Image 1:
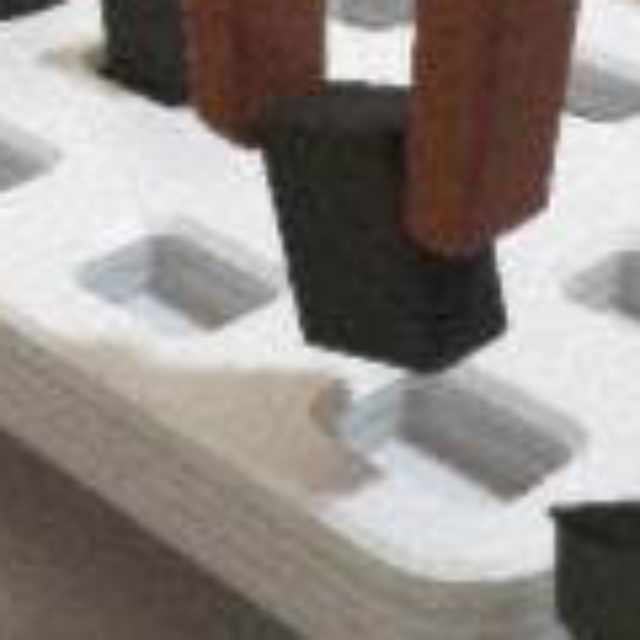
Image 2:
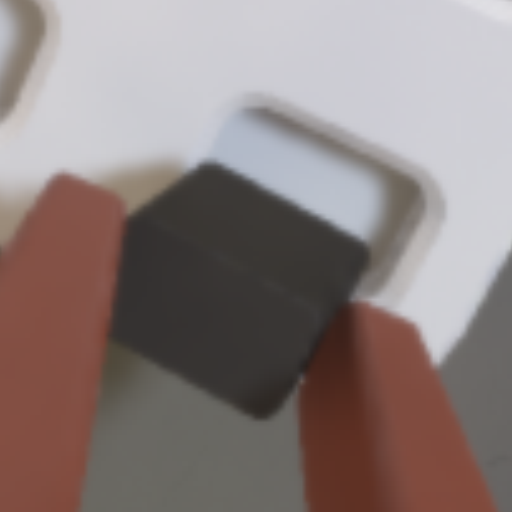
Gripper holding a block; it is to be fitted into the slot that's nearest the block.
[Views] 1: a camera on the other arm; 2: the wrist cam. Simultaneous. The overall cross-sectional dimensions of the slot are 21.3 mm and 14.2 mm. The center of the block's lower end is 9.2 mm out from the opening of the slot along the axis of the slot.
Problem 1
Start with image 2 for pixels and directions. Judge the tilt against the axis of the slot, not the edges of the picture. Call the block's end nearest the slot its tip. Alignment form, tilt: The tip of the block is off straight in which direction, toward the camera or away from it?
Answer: The tip is off straight by 6° away from the camera.
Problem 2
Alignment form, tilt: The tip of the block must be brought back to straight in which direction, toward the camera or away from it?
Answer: The tip must be brought back 6° toward the camera.
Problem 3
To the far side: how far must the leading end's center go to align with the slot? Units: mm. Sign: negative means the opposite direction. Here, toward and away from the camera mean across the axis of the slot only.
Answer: -0.8
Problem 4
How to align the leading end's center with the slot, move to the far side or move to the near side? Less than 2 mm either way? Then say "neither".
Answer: neither
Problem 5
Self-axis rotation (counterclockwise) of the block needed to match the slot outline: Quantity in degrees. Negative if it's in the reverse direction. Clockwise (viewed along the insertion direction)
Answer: -1
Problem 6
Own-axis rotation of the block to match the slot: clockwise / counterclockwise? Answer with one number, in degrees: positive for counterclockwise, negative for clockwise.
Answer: -1
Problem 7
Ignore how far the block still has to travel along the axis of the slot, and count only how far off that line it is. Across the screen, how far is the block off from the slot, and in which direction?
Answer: 3.8 mm to the left
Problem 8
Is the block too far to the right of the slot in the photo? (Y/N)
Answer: N
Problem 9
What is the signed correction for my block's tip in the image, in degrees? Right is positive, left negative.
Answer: -12°
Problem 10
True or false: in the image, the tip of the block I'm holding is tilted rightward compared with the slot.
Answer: True
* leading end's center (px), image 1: (405, 337)
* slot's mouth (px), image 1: (448, 423)
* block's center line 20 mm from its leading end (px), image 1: (362, 127)
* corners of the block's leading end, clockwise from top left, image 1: (294, 345), (379, 299), (519, 329), (434, 380)
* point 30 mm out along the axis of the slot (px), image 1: (445, 132)
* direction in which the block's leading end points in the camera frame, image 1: [0.17, 0.92, 0.36]
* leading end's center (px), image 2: (264, 251)
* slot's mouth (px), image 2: (306, 211)
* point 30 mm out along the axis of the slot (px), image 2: (304, 333)
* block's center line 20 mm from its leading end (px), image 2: (206, 310)
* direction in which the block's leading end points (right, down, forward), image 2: [0.27, -0.26, 0.93]
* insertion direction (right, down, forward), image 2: [0.06, -0.37, 0.93]
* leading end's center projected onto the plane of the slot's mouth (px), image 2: (266, 218)
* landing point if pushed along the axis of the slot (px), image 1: (406, 420)
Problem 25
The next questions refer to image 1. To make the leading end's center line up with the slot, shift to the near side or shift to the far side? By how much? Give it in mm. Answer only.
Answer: near side, 0.6 mm
